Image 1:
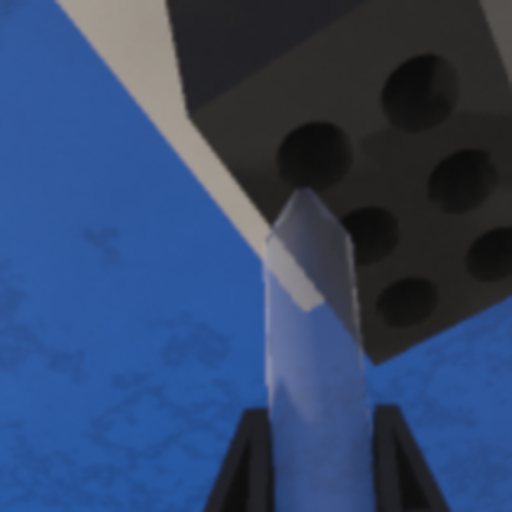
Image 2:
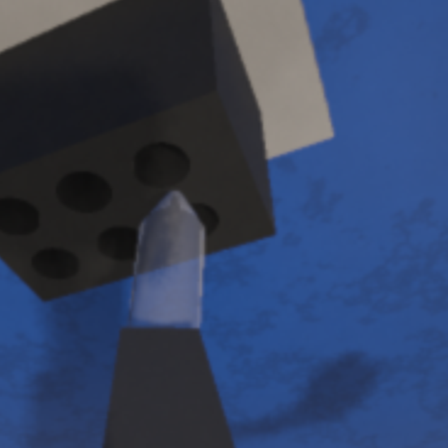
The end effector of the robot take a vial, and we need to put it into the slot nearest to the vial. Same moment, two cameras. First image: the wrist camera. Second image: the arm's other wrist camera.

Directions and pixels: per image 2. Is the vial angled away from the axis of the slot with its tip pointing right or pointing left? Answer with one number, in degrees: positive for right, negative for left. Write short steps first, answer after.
Tip at [175, 197]
30 mm back along its center line: [168, 276]
If it were straight, that would be at [178, 289]
The difference has a component of 9.8 px left
At about 4.16 px/mm, that's 9.8 / 4.16 = 2.4 mm
Its back end leans asin(2.4 / 30) = 5° that way, so its tip points right
=> 5
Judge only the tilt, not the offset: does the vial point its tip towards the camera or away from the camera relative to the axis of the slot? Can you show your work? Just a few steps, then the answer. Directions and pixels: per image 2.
Tip at [175, 197]
30 mm back along its center line: [168, 276]
If it were straight, that would be at [178, 289]
The difference has a component of 11.2 px towards the camera
At about 2.57 px/mm, that's 11.2 / 2.57 = 4.4 mm
Its back end leans asin(4.4 / 30) = 8° that way, so its tip points away from the camera
=> Away
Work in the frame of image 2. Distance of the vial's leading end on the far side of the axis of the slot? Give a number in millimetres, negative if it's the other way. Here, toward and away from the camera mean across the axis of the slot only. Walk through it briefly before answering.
Image 2: tip at [175, 197], slot at [160, 166]
Image 1: tip at [303, 196], slot at [315, 158]
Let g be the gap along the axis, d the offset away from image 2's camera, and s the offset to the right in image 2
s ≈ 3.7 mm
In image 2 it looks 7.9 mm out along the axis: 0.68 g + 0.73 d - 0.01 s = 7.9
In image 1 it looks -4.4 mm across the axis (right is positive): 0.99 d + 0.17 s = -4.4
Solving: g = 17.1 mm, d = -5.1 mm
=> -5.1
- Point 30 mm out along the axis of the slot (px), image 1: [344, 247]
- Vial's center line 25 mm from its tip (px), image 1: [310, 290]
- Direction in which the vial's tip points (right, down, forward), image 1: [-0.06, -0.84, 0.54]
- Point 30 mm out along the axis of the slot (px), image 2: [162, 248]
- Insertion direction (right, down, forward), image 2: [-0.01, -0.88, 0.48]
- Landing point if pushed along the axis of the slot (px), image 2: [173, 151]
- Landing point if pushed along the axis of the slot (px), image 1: [289, 147]
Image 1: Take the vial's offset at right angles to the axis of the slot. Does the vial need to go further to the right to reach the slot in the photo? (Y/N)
Y
